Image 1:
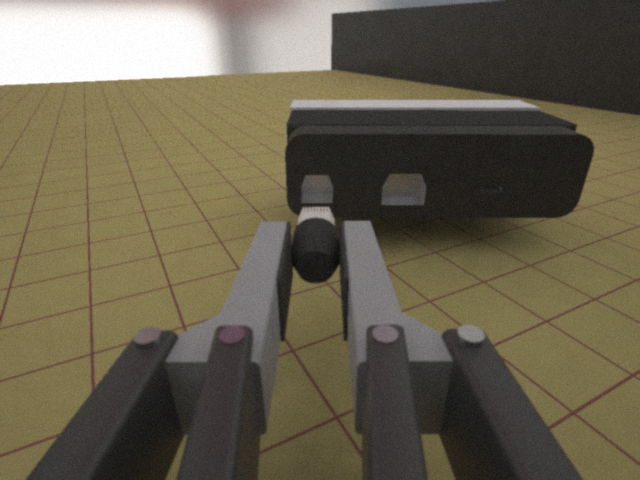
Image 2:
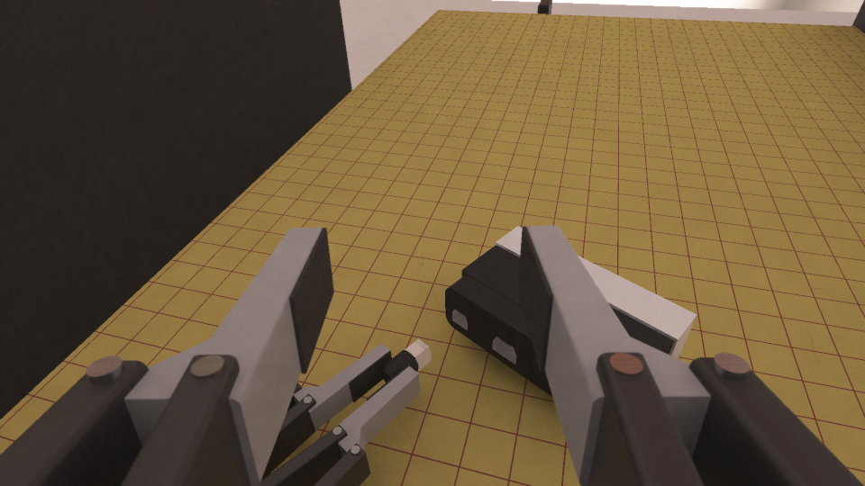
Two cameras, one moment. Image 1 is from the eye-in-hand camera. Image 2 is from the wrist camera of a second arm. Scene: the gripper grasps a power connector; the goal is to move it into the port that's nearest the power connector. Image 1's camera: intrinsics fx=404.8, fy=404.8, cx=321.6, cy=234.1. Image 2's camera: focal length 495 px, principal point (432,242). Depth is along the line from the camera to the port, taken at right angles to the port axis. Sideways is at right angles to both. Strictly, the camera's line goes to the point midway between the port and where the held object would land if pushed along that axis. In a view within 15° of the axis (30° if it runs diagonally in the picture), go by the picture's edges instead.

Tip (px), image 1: (316,222)
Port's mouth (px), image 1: (317,189)
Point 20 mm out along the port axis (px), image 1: (316,207)
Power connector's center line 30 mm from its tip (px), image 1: (315,265)
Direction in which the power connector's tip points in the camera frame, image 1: [-0.01, -0.45, 0.89]
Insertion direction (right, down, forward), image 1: [0.01, -0.45, 0.89]
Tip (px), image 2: (424,348)
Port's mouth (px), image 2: (459,319)
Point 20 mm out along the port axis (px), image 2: (438,336)
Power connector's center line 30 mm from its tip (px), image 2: (388,378)
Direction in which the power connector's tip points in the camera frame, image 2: [0.69, -0.47, 0.55]
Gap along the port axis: 33.7 mm
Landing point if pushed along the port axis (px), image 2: (460,319)
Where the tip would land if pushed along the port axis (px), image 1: (317,189)
